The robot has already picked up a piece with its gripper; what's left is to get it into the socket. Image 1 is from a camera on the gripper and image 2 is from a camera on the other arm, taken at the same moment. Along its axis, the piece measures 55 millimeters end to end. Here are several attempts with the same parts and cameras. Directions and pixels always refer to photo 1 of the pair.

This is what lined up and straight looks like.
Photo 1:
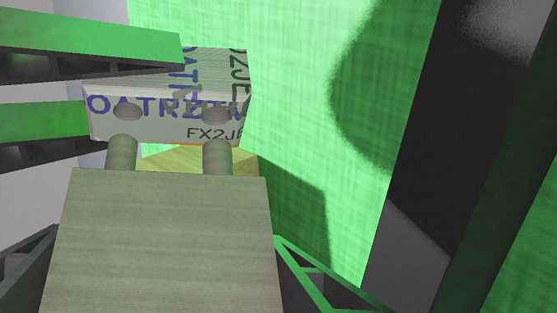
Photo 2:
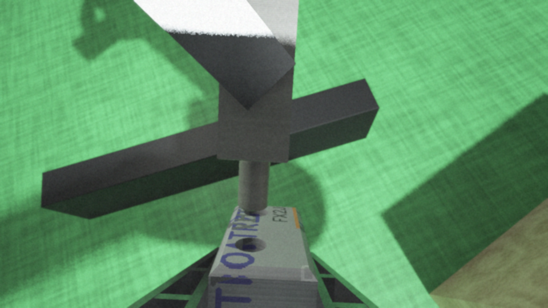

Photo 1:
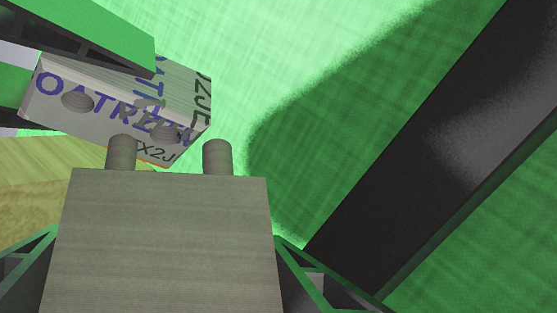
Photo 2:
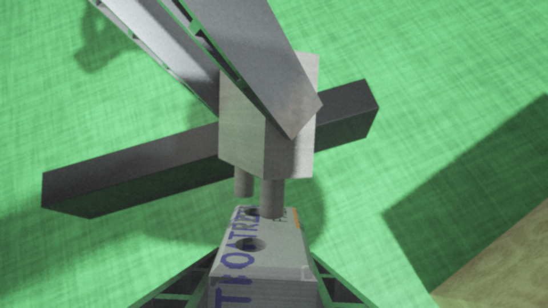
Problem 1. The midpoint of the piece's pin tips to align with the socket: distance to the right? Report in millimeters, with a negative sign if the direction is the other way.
-15.0
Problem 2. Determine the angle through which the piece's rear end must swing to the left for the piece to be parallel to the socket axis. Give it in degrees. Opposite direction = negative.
+2.1
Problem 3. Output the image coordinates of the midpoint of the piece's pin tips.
(170, 143)

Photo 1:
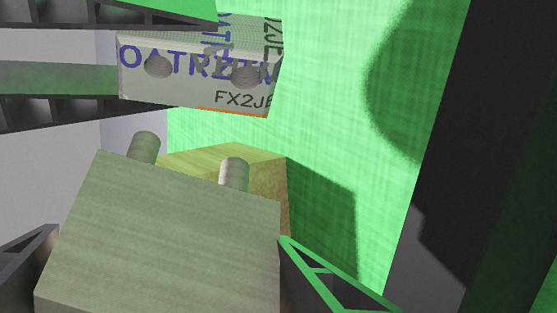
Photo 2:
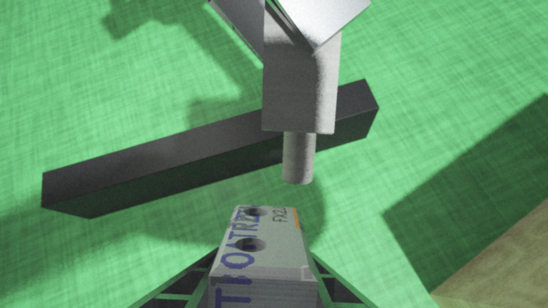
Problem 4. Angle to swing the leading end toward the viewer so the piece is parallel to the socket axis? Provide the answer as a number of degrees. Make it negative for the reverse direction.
+1.1
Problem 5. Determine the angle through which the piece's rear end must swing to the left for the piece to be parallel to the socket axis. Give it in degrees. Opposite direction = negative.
-3.0
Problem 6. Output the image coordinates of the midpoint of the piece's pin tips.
(191, 152)
